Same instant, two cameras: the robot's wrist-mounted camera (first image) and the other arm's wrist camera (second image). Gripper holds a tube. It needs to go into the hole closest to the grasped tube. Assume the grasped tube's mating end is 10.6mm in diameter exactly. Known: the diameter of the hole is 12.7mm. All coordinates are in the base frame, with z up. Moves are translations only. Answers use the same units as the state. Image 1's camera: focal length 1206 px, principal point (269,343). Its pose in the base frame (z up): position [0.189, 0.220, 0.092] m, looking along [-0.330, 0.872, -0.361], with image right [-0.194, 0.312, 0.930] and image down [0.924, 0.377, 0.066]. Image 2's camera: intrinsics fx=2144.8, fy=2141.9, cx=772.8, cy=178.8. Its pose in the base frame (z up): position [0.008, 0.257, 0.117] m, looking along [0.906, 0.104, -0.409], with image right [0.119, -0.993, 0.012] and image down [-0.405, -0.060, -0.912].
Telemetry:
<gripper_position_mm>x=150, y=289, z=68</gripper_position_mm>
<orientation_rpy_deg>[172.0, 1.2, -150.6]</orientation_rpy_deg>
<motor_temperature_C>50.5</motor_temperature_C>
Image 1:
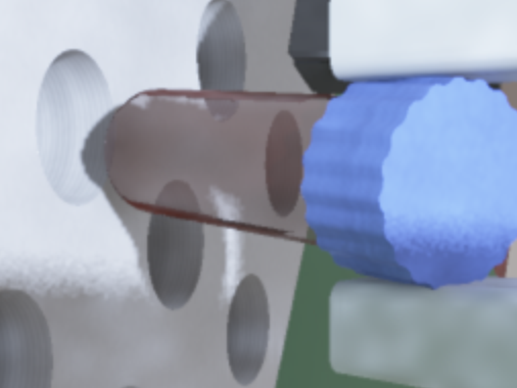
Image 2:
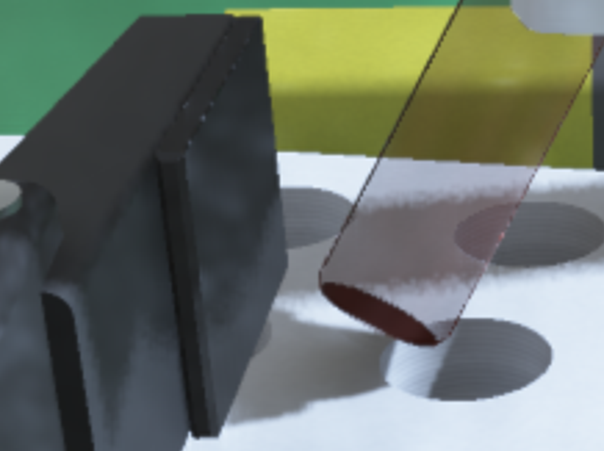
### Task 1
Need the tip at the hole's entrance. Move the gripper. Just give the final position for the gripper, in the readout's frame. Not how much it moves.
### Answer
x=151, y=283, z=64
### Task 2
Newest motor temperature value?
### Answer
50.5 C
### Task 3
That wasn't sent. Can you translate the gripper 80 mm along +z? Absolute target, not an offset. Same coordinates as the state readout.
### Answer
x=150, y=289, z=148
